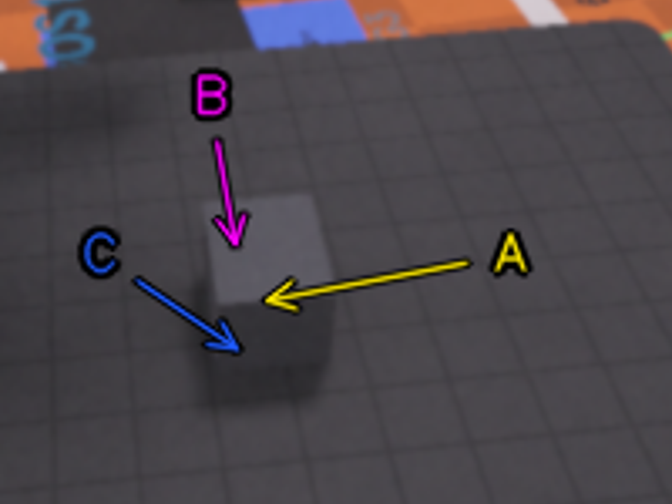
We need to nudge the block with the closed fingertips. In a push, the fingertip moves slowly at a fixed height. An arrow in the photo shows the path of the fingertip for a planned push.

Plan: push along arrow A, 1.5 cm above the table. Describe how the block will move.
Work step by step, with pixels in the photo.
The push goes from [466, 263] to [267, 300].
In the photo, it goes mostly left.
The center of mass is at [265, 281]. Projected to the push's height, it's at [265, 276].
The push's line passes below the center of mass.
Pushing left, below the center of mass, turns it clockwise.
Answer: It slides, and turns clockwise by about 40° (seen from above).
